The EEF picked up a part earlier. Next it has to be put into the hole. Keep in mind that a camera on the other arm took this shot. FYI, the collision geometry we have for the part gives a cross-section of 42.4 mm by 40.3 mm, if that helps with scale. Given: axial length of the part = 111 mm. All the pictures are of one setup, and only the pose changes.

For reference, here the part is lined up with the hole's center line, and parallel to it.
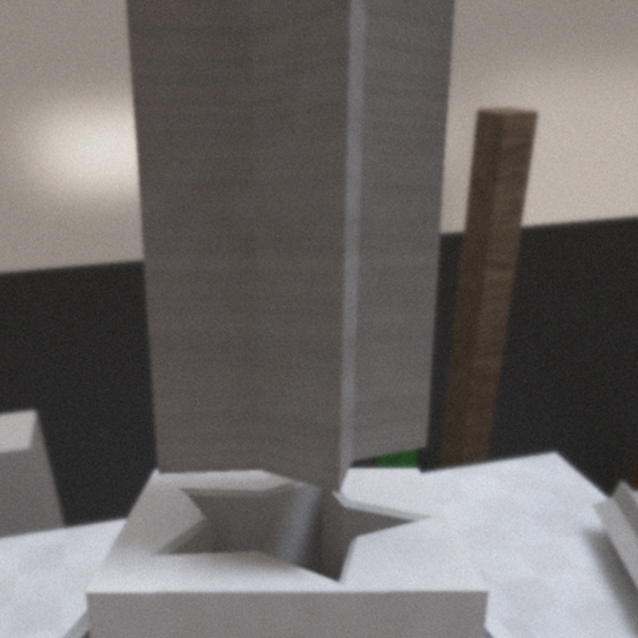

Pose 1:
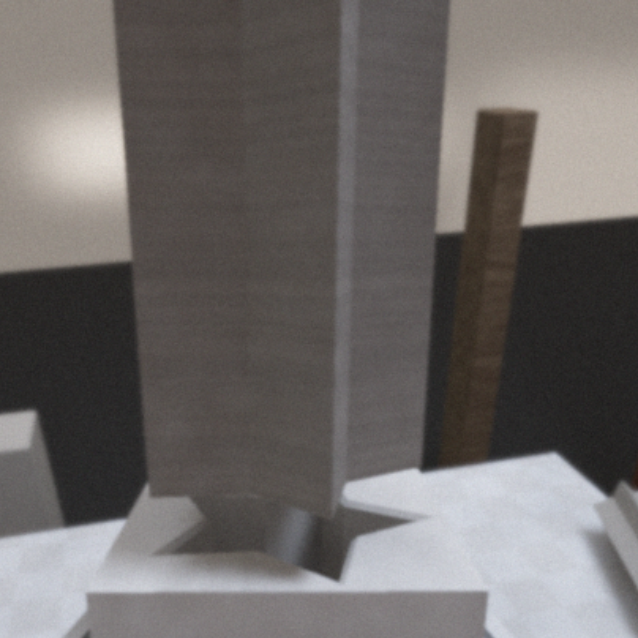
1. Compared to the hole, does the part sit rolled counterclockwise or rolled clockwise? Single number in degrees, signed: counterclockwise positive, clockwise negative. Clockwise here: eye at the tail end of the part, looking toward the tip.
0

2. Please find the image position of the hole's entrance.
(286, 517)

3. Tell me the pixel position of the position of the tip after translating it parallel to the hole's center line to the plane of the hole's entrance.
(279, 522)

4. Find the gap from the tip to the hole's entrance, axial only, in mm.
9.3

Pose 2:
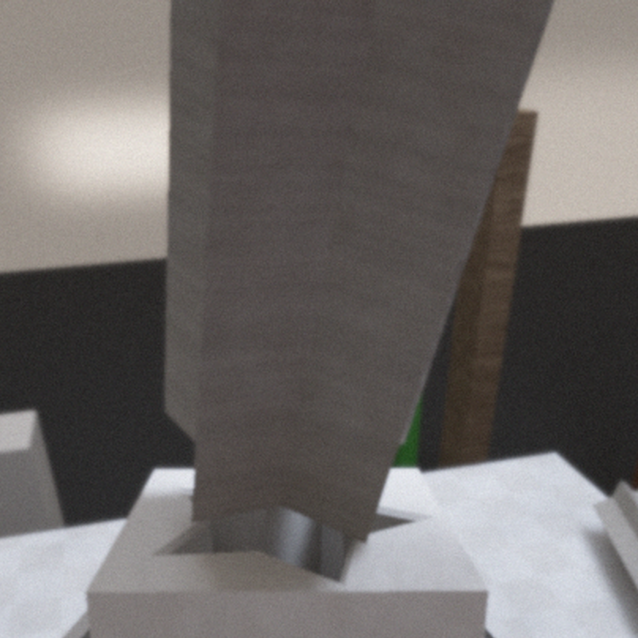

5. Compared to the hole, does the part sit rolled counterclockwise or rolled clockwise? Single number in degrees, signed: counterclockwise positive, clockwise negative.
17

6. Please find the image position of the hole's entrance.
(286, 517)

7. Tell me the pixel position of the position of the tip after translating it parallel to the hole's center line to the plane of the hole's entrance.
(284, 505)

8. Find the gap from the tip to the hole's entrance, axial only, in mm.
9.5

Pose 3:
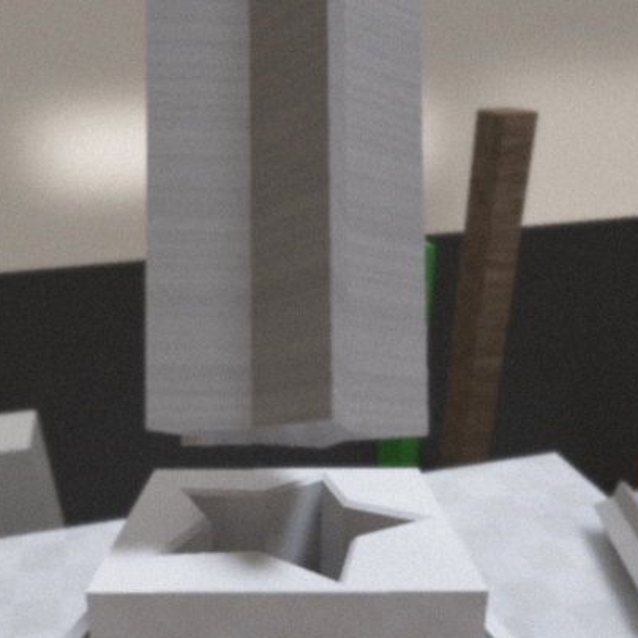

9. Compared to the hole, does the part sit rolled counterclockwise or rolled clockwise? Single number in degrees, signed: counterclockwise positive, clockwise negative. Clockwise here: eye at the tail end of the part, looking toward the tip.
-2

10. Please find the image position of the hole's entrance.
(286, 517)

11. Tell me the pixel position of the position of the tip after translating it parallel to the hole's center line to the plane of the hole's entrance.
(282, 524)

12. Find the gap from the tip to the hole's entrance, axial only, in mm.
14.6

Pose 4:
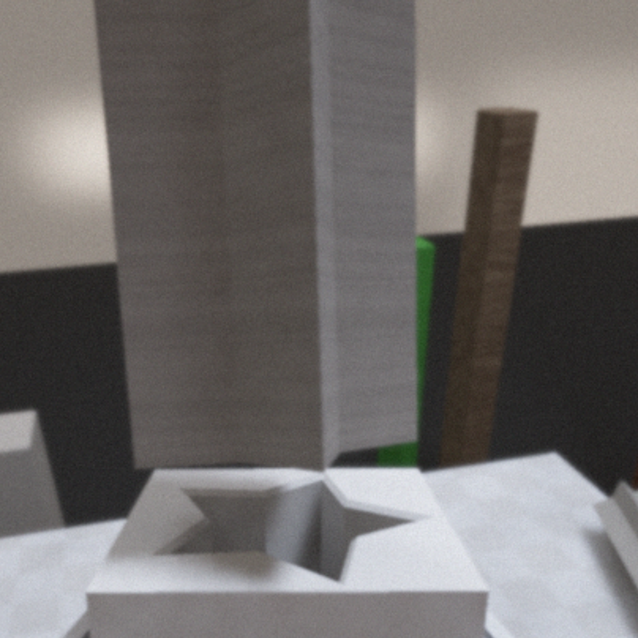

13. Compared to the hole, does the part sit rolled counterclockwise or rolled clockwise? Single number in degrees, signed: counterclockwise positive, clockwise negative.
0

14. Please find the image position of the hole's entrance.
(286, 517)

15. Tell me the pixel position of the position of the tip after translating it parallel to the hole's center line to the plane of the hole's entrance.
(271, 527)

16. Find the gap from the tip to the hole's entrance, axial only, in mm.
13.4

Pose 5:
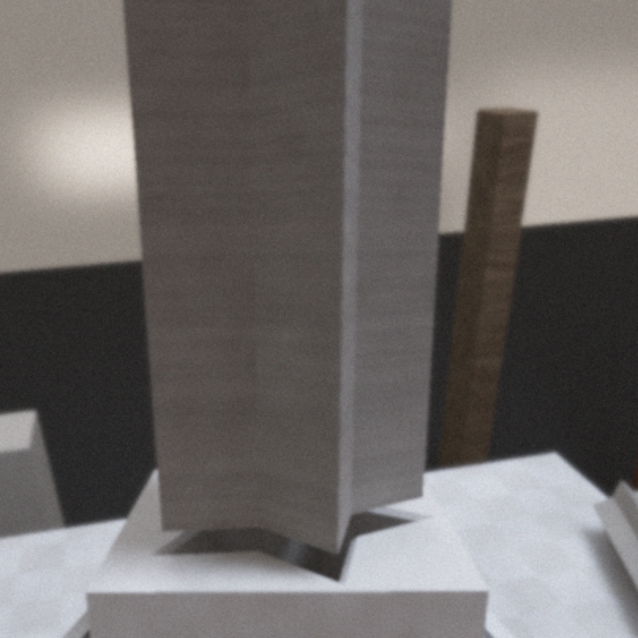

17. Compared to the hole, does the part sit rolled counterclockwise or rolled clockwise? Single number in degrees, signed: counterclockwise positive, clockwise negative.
0

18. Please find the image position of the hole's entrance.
(286, 517)

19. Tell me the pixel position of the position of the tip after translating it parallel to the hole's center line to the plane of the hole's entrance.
(286, 517)

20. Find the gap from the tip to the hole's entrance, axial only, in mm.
3.4

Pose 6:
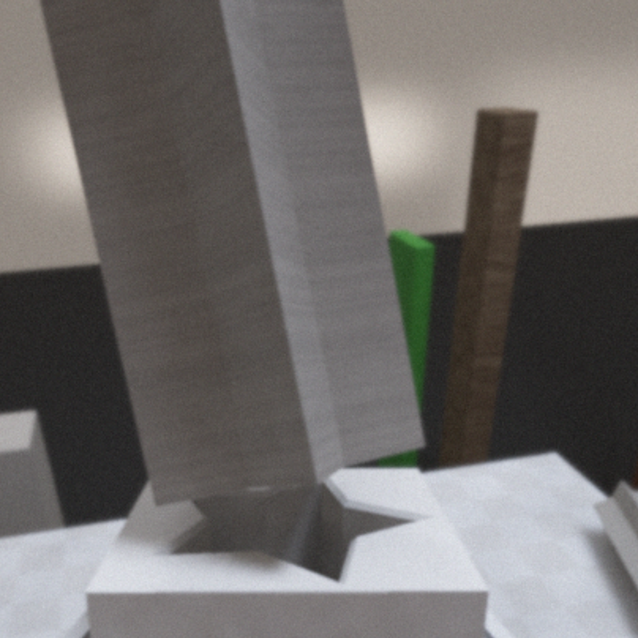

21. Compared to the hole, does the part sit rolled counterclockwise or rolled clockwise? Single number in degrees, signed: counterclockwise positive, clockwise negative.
-6

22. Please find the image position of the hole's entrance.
(286, 517)

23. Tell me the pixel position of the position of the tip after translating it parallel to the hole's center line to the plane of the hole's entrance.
(286, 517)

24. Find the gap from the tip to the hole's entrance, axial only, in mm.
7.8
